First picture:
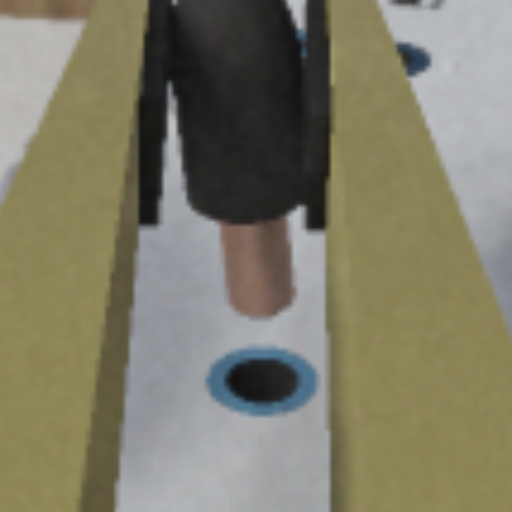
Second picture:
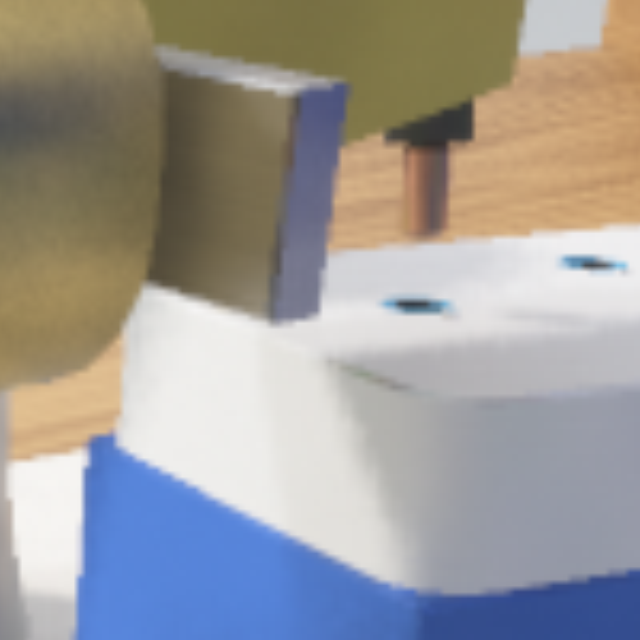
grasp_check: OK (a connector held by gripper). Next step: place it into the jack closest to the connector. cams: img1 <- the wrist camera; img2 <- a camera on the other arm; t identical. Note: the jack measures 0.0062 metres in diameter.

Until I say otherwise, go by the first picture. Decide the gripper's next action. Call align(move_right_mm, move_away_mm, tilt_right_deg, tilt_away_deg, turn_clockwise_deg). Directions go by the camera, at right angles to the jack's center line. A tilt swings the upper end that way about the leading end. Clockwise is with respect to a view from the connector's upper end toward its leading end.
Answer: align(-0.1, 0.9, 5, 0, 0)
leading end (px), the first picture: [262, 305]
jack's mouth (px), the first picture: [262, 380]
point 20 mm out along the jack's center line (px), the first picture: [261, 172]
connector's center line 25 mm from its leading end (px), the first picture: [232, 31]
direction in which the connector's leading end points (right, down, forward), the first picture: [0.10, 0.90, 0.42]
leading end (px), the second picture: [423, 238]
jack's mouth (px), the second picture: [418, 306]
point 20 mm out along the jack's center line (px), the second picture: [440, 133]
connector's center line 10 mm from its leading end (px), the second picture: [427, 150]
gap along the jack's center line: 8.1 mm
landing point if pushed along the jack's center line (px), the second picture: [414, 307]
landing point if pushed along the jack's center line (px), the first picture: [263, 387]
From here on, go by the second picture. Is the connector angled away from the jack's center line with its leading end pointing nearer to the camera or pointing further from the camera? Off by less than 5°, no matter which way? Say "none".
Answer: none
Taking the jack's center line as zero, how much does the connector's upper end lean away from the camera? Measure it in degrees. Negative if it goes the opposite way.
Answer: 3
